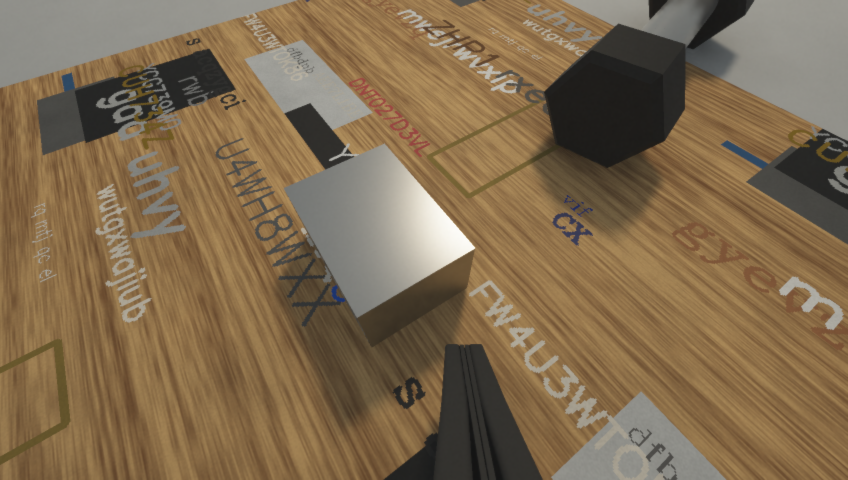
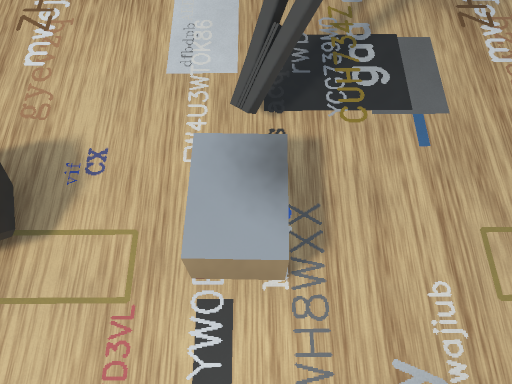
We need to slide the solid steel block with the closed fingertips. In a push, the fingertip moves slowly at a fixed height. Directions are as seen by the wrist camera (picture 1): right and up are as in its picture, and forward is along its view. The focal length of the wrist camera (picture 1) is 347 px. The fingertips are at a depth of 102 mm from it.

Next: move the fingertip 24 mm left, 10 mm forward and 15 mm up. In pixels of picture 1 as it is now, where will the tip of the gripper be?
[384, 303]

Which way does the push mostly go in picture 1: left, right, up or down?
left

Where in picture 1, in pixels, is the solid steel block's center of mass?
[378, 239]

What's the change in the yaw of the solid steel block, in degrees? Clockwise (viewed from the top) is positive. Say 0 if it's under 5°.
12

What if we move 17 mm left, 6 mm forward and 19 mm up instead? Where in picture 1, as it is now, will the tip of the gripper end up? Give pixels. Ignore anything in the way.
[408, 291]

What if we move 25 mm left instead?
[376, 360]

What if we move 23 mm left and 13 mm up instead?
[385, 317]
